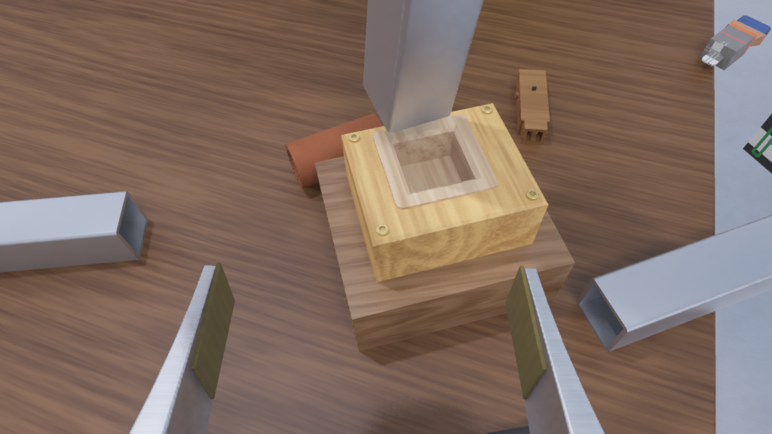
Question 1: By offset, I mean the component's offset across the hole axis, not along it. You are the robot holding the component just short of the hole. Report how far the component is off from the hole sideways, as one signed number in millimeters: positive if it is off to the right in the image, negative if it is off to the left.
-12.9 mm
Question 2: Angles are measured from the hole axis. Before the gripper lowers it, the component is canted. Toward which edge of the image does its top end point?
Right
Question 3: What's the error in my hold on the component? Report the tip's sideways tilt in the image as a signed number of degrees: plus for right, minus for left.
-7°
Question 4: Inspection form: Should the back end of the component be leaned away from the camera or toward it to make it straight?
The back end should be leaned 5° away from the camera.
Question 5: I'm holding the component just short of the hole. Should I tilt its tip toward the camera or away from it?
Toward the camera.
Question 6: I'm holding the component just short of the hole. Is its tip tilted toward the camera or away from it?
Away from the camera.
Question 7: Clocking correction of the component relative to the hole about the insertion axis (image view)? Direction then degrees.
CW 9 deg
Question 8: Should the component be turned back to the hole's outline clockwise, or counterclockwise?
clockwise
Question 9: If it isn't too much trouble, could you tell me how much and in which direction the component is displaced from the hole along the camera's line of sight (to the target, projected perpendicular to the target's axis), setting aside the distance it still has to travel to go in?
11.9 mm away from the camera
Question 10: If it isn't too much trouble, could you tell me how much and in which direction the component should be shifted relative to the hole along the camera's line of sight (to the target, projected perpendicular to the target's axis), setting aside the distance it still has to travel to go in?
11.9 mm toward the camera
